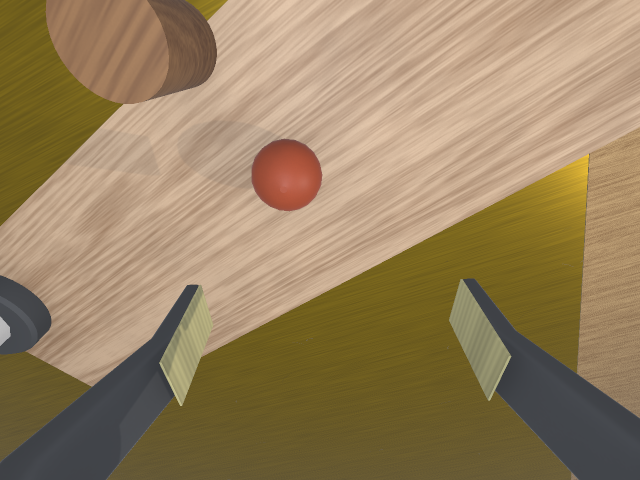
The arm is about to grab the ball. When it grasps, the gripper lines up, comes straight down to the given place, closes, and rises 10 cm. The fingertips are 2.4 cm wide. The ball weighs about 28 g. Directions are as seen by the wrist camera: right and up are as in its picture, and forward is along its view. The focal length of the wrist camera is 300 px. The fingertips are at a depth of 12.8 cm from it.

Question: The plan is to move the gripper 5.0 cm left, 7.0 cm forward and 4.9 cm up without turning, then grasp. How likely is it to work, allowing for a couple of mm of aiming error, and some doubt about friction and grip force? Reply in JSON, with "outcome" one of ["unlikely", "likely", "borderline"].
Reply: {"outcome": "borderline"}

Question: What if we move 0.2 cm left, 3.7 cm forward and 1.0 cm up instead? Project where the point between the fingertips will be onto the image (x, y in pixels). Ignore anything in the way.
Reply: (325, 270)

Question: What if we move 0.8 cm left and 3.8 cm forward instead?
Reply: (313, 288)
